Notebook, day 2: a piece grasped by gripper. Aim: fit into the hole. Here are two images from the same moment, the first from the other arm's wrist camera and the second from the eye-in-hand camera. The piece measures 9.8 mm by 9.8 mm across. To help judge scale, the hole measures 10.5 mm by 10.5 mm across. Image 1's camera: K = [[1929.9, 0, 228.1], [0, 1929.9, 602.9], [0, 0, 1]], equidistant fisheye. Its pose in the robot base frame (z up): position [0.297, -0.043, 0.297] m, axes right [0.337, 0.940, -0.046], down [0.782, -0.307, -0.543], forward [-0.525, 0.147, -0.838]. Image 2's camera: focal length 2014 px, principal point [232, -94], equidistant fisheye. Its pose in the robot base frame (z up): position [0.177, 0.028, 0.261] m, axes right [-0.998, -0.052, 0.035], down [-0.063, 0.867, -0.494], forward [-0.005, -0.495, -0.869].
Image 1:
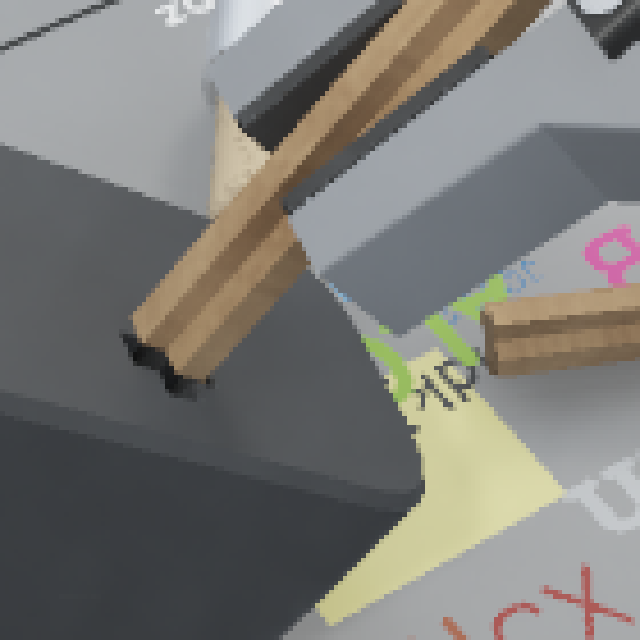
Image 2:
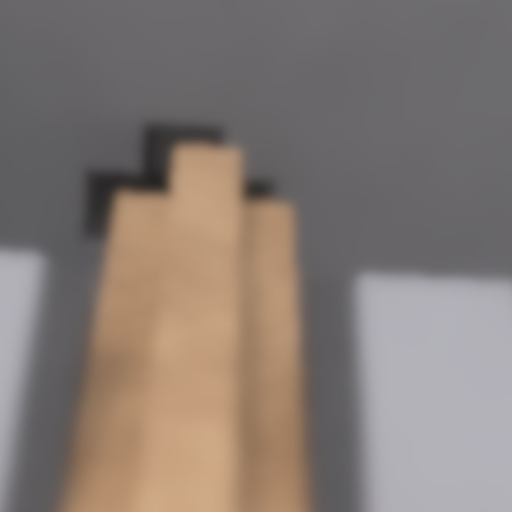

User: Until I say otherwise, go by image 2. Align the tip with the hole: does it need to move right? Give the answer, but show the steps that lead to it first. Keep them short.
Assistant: Tip at [203, 228], hole at [178, 213]
Gap along the axis ≈ 1.1 mm
Pushed straight in, it lands at [203, 221]
Its miss has a component of 25.5 px right
Scale that way ≈ 17.44 px/mm
Offset = 25.5 / 17.44 = 1.5 mm
=> No
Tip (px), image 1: [173, 342]
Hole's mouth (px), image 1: [168, 359]
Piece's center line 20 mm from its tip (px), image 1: [300, 200]
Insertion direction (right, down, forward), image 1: [-0.60, 0.61, 0.52]
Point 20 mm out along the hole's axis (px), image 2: [164, 363]
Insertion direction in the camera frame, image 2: [0.01, -0.22, 0.98]
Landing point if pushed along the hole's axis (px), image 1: [167, 349]

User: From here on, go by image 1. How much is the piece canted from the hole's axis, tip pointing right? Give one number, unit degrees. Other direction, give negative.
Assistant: 0
